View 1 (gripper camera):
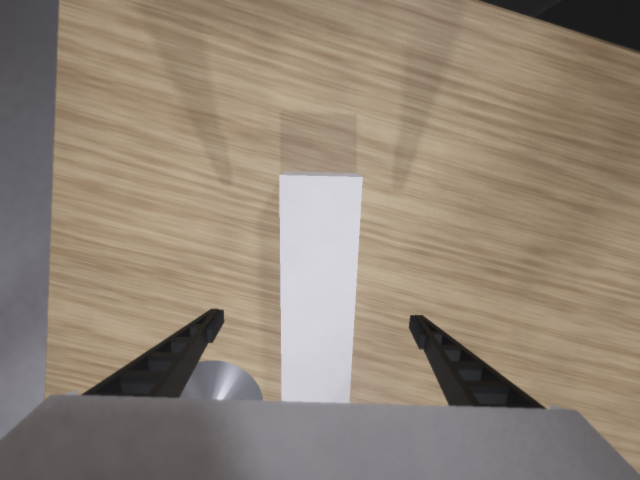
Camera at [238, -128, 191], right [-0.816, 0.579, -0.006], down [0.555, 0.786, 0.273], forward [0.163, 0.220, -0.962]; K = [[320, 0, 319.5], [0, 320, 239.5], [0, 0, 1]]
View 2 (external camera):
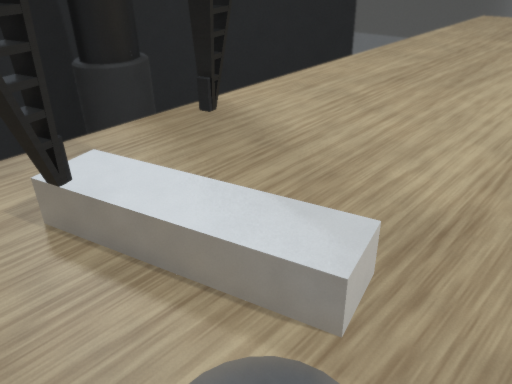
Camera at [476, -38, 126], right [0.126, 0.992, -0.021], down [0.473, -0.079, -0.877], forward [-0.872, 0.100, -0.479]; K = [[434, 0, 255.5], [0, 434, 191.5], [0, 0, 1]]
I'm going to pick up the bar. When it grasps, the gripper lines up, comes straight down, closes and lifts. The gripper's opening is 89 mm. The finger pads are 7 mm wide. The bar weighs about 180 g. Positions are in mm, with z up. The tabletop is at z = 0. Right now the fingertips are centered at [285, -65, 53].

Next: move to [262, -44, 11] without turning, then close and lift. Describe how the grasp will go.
A finger hits the bar on the way in.

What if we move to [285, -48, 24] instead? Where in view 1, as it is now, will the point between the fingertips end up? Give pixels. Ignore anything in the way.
[335, 314]

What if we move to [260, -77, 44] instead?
[344, 264]

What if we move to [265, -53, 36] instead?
[361, 298]

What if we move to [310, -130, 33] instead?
[204, 230]

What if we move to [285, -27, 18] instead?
[353, 334]

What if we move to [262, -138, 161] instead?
[51, 208]

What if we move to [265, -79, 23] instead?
[332, 254]
